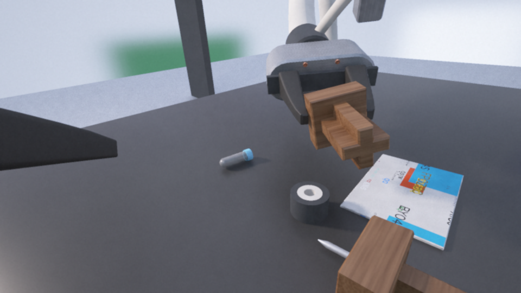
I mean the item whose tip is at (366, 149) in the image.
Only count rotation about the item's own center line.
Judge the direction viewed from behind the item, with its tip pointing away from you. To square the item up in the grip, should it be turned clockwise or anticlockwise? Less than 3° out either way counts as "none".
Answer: anticlockwise
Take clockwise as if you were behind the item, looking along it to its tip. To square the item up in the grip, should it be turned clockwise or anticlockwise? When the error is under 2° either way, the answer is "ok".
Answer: anticlockwise
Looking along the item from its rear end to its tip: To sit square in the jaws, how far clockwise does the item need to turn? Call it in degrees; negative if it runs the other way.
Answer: -8
